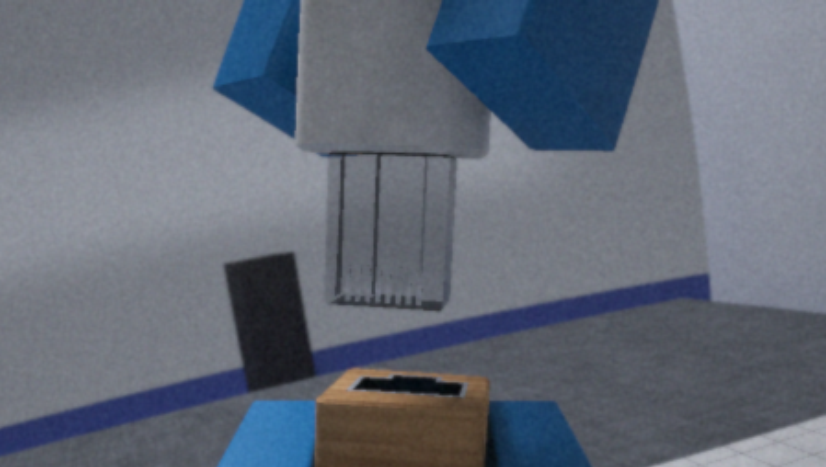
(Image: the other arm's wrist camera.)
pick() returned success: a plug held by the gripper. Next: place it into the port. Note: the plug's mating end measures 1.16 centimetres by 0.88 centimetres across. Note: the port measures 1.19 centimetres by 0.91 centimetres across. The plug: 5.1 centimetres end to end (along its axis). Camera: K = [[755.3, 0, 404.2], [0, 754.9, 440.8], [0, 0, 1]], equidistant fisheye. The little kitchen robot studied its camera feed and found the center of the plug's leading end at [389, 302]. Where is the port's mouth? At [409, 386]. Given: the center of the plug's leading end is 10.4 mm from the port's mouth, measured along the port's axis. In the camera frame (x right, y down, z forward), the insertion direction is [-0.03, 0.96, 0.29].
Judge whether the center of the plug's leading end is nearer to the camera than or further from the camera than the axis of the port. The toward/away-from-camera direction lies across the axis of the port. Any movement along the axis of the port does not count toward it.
nearer
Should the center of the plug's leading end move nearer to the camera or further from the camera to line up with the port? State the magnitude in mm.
8.3 mm further
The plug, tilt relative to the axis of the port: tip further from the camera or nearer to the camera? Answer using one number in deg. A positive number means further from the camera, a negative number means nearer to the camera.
3
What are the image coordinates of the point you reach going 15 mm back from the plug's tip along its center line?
[394, 153]
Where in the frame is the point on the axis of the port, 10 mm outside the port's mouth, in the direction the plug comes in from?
[412, 299]
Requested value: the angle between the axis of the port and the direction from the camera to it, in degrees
78
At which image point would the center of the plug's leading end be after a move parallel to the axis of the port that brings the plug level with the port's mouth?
[386, 403]
